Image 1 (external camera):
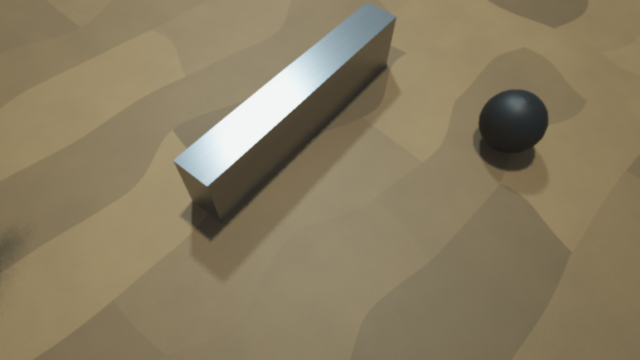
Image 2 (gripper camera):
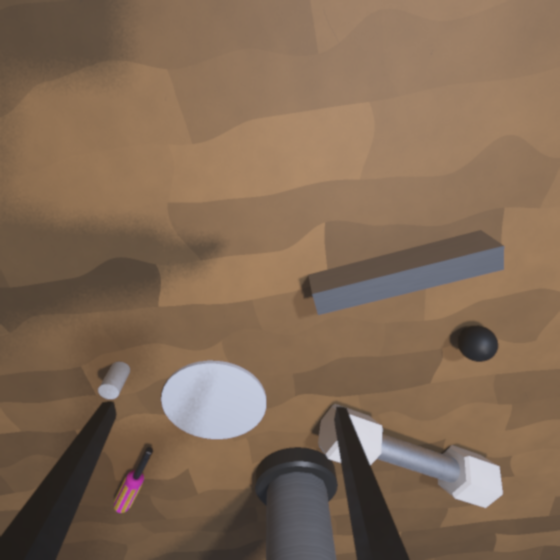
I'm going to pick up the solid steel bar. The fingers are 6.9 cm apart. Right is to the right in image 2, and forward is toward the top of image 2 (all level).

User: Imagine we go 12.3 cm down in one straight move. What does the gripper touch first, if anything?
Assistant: Nothing
